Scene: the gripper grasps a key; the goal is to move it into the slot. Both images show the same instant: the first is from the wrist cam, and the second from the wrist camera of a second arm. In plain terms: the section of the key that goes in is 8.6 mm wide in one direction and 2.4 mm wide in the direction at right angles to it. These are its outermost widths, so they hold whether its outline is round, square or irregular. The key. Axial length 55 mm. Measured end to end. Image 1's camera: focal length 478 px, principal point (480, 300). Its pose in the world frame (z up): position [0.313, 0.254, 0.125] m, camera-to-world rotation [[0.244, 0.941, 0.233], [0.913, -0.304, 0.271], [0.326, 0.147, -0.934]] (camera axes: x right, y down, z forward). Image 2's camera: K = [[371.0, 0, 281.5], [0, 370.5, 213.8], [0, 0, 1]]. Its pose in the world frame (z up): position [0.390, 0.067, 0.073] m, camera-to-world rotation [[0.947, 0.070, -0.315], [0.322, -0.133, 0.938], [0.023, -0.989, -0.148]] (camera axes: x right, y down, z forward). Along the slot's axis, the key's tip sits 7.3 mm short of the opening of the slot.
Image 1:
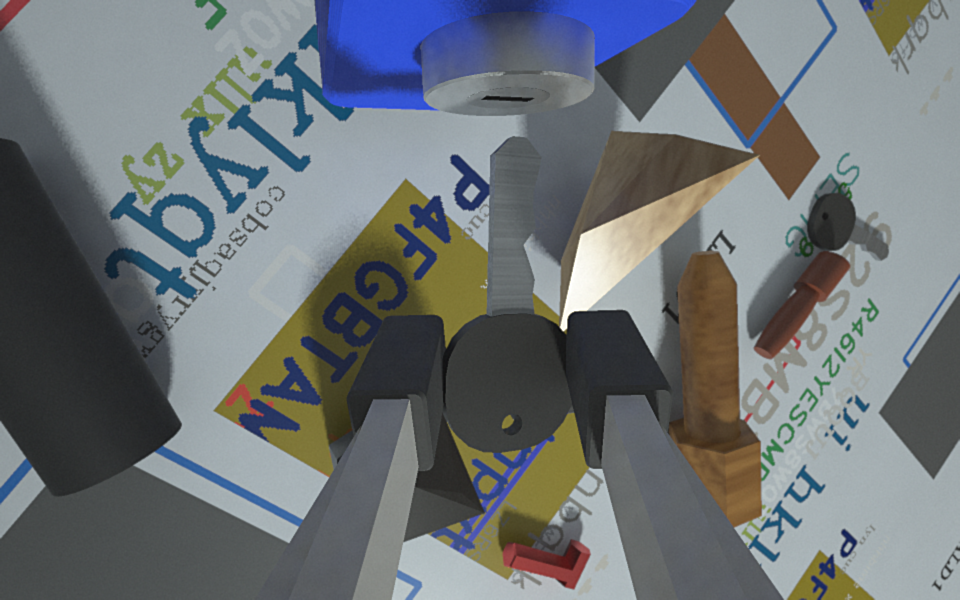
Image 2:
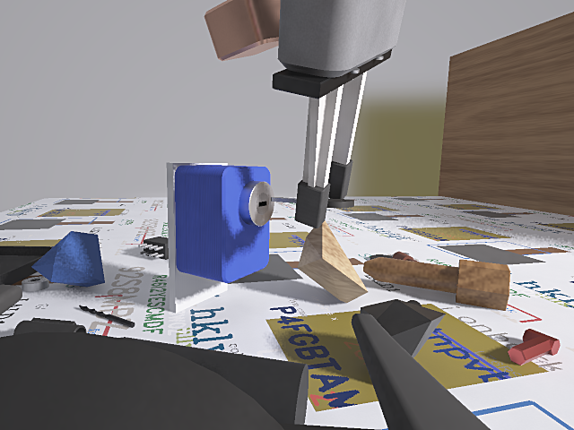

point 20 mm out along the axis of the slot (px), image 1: (511, 213)
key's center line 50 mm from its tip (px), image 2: (342, 203)
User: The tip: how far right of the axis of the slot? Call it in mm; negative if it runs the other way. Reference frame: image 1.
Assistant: 1.3
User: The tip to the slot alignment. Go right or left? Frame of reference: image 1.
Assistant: left
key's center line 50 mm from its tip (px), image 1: (508, 419)
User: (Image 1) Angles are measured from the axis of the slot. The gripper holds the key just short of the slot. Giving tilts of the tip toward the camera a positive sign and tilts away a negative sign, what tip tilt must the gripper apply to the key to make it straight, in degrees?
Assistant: +3°
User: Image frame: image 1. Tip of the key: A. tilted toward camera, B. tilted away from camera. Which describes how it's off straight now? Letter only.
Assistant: B
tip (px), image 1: (516, 138)
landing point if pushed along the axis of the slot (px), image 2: (262, 198)
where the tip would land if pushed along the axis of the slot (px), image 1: (515, 92)
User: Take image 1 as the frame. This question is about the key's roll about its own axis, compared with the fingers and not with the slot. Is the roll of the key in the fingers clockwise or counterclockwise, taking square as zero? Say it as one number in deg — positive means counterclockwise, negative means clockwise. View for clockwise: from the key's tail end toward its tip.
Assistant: -23
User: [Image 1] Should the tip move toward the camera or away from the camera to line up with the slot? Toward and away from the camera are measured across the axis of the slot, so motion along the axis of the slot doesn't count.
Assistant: away
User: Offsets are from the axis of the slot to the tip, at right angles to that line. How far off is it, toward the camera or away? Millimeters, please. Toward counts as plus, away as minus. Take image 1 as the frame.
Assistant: +3.6 mm
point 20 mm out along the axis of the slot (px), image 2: (289, 206)
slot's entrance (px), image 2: (262, 203)
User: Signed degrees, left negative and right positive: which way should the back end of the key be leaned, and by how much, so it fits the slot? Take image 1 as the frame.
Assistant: +3°
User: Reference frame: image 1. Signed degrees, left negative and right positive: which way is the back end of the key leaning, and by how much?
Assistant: -3°
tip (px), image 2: (272, 198)
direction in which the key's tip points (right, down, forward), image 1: [0.02, -0.99, -0.12]
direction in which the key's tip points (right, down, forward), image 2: [-0.81, -0.08, 0.58]
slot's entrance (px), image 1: (508, 98)
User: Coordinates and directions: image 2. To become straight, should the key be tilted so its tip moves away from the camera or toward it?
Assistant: It should be tilted so its tip moves toward the camera.
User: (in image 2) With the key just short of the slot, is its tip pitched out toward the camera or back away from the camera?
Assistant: Back away from the camera
